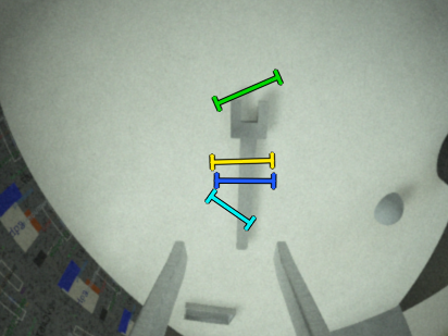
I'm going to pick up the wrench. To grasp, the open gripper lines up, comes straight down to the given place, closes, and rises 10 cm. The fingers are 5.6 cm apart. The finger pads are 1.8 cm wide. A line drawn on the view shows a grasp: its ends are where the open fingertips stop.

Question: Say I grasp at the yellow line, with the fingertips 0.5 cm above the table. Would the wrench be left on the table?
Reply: No.
